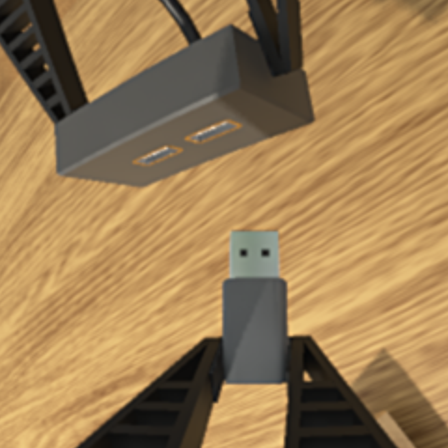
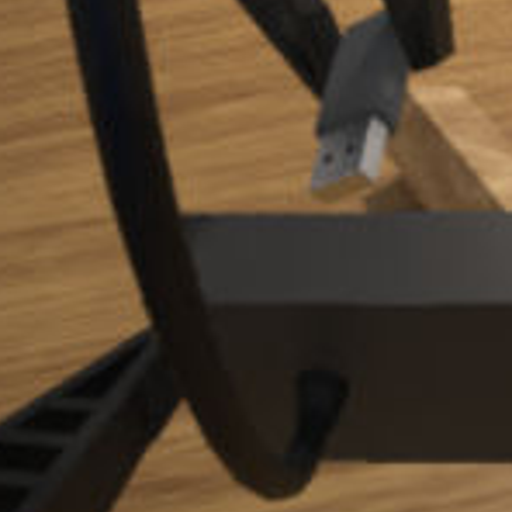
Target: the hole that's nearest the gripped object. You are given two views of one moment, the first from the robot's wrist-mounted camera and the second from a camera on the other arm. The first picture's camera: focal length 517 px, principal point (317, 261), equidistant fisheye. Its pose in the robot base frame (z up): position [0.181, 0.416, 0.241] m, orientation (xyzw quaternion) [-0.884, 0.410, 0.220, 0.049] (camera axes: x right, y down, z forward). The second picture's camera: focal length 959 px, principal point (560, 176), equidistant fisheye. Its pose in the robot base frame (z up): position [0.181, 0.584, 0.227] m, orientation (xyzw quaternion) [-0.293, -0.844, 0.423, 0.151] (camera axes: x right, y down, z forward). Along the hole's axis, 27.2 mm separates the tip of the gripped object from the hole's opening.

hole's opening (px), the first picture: (212, 132)
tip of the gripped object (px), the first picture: (254, 232)
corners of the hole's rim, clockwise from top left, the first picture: (187, 138), (226, 121), (238, 126), (200, 141)
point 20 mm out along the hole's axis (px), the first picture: (223, 207)
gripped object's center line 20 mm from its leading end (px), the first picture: (255, 313)
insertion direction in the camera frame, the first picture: [-0.18, -0.98, 0.08]
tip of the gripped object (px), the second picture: (341, 188)
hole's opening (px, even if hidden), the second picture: (338, 292)
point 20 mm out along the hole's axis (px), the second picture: (356, 194)
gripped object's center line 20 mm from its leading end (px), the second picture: (363, 98)
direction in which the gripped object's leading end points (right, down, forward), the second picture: [-0.05, 0.79, -0.61]
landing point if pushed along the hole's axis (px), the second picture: (315, 316)
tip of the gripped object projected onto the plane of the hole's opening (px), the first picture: (238, 130)

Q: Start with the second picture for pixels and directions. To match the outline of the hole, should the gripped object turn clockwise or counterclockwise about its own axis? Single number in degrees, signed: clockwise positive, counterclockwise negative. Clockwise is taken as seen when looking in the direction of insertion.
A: -32

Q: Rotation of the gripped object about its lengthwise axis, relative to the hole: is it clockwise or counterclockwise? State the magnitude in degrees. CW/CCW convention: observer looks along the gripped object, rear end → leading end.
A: 32° clockwise

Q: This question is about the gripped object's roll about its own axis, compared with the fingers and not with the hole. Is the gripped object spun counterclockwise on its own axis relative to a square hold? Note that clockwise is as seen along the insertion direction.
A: no

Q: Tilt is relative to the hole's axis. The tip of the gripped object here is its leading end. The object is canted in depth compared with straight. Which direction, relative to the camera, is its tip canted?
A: Away from the camera

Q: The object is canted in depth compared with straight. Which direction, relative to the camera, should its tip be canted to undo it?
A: Toward the camera

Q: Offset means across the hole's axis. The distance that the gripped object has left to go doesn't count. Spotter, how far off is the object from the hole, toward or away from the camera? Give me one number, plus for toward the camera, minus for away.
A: -6 mm

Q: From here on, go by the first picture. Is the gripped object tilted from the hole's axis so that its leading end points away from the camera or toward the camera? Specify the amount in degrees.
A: 6° away

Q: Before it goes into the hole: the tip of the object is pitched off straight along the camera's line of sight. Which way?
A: Away from the lens

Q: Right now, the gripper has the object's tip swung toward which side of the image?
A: Right

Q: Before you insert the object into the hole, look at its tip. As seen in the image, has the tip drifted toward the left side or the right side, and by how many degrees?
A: The right side, 9 degrees
